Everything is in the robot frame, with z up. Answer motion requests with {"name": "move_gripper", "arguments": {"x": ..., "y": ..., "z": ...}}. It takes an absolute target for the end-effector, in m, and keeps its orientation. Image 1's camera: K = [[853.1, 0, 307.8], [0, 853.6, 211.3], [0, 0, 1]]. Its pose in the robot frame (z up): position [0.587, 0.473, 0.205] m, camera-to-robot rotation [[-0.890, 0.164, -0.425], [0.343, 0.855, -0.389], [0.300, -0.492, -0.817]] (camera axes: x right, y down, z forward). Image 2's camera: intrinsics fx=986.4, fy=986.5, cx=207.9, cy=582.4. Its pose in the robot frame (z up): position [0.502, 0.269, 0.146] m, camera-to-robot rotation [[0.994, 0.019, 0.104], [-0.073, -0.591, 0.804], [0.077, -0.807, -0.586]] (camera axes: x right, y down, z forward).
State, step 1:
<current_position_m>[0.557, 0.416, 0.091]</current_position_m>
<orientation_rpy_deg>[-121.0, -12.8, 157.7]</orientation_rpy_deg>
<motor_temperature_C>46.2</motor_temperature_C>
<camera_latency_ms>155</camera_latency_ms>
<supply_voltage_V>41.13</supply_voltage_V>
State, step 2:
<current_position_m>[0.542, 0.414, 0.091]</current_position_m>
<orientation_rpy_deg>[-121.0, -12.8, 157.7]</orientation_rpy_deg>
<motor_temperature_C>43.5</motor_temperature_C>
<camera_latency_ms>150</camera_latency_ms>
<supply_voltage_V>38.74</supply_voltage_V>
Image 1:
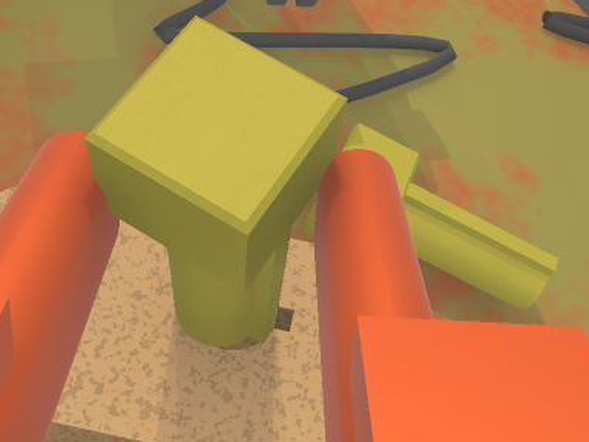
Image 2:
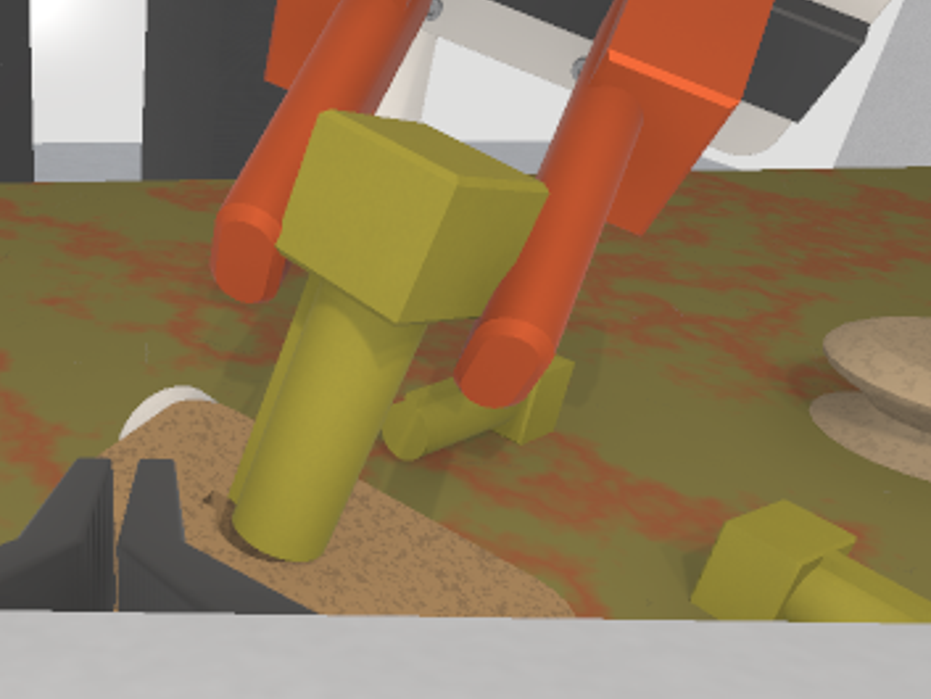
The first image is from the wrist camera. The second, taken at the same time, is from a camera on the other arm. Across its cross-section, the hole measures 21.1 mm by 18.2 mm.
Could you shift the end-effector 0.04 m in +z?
{"name": "move_gripper", "arguments": {"x": 0.542, "y": 0.414, "z": 0.131}}

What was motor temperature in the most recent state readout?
43.5 C

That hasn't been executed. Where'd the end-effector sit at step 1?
[0.557, 0.416, 0.091]
